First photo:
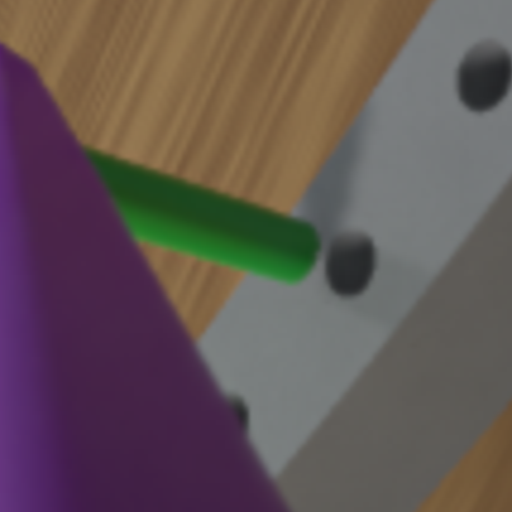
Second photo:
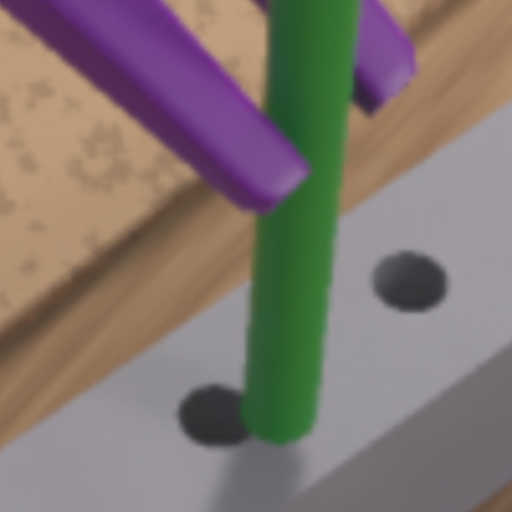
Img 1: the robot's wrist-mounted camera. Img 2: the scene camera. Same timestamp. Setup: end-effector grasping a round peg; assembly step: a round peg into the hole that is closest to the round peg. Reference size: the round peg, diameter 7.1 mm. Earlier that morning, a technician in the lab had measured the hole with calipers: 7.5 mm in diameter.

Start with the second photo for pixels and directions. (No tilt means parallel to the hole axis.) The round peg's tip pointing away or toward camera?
away
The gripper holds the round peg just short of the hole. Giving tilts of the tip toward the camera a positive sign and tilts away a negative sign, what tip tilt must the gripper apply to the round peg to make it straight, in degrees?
+4°
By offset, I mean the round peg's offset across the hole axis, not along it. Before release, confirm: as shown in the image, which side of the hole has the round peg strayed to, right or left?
Right
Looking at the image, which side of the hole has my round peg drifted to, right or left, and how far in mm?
Right, 5.7 mm
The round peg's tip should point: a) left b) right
a
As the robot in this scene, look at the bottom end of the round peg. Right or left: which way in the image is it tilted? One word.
right
